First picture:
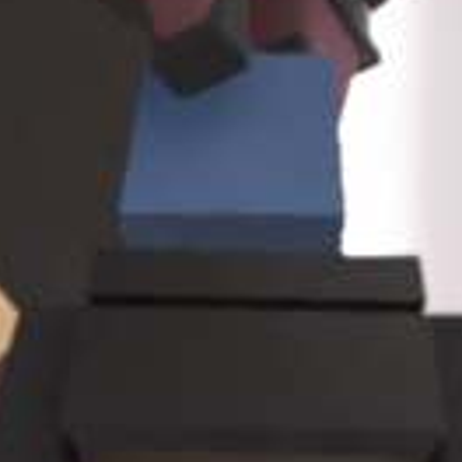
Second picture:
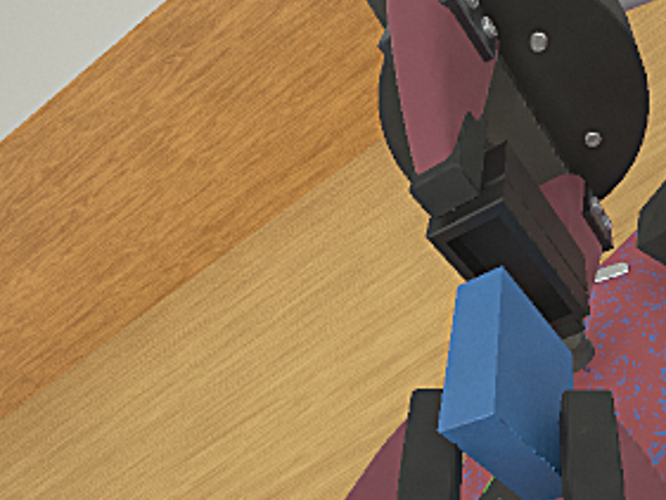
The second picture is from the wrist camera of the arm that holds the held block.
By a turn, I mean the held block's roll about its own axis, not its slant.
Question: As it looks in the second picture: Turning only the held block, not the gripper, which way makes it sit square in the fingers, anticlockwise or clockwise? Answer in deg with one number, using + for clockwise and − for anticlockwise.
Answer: 31

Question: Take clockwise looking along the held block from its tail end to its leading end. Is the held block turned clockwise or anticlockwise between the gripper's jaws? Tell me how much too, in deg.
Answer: 31° anticlockwise

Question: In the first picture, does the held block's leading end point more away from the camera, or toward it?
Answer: Toward

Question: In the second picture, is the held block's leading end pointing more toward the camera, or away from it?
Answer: Away

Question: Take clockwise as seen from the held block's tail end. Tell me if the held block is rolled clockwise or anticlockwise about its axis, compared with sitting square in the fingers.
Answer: Anticlockwise
